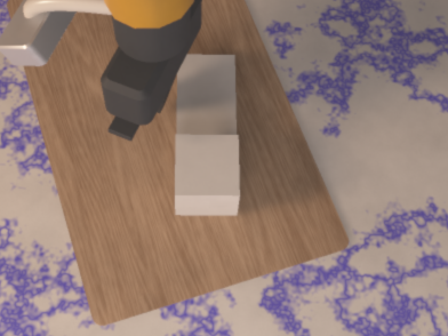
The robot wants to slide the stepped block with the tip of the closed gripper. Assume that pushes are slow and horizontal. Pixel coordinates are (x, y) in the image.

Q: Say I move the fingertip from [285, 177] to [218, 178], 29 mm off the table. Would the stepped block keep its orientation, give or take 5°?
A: No
